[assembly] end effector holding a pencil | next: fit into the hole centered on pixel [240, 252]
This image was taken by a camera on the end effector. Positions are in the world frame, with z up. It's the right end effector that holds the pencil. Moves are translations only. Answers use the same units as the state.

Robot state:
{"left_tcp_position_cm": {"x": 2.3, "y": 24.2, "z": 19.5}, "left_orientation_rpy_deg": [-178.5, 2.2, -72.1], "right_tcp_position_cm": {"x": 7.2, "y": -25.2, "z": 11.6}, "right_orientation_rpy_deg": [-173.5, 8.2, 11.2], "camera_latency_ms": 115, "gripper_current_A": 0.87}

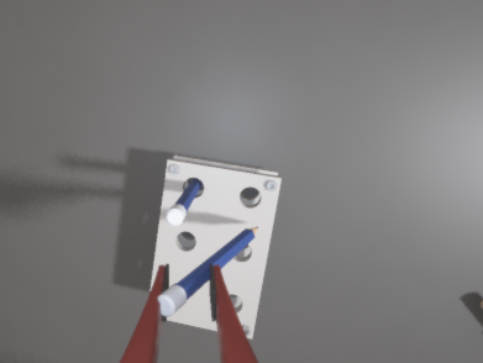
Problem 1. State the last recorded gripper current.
0.87 A
